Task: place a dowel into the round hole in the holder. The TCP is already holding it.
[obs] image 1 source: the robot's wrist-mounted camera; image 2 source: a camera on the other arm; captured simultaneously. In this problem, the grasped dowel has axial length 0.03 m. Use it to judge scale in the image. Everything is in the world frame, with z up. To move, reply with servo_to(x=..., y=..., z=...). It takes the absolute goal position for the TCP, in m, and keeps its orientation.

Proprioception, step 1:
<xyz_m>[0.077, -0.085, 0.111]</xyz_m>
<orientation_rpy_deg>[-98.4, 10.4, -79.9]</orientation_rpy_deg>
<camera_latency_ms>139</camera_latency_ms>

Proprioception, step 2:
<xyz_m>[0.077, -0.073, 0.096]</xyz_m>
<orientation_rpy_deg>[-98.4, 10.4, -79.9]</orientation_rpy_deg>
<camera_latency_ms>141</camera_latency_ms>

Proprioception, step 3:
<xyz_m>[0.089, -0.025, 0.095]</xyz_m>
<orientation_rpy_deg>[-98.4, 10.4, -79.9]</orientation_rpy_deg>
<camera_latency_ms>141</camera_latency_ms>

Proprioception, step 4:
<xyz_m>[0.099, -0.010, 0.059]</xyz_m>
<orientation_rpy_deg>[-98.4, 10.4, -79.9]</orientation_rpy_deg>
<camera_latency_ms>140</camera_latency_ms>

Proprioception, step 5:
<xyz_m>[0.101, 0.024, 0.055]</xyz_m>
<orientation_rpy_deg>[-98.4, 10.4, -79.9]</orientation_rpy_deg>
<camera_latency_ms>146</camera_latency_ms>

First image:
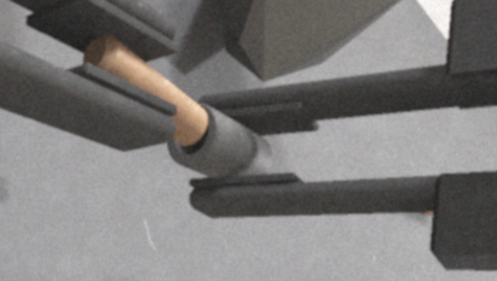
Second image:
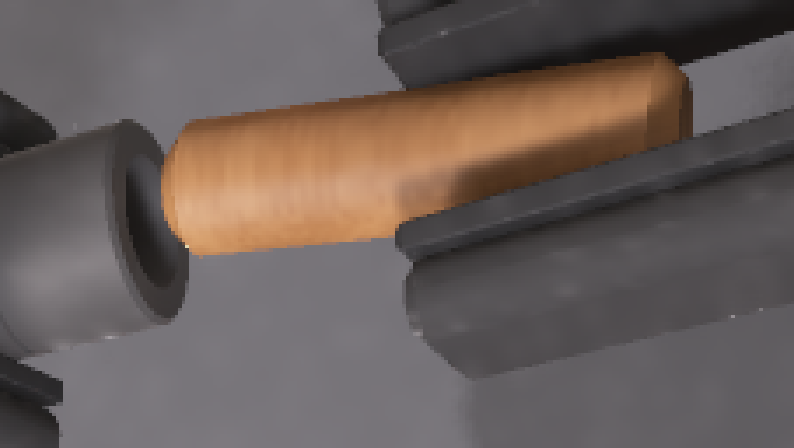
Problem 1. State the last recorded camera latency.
146 ms
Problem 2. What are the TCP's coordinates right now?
[0.101, 0.024, 0.055]
